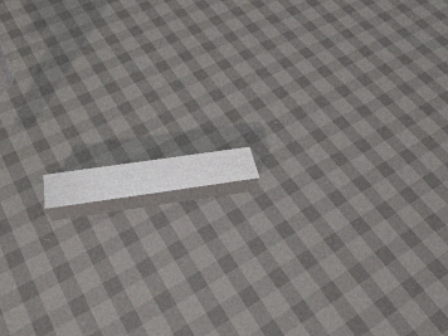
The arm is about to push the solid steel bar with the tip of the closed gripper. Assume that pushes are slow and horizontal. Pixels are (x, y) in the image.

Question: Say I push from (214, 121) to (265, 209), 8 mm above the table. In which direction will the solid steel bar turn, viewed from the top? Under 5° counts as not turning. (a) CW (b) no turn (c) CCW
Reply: a
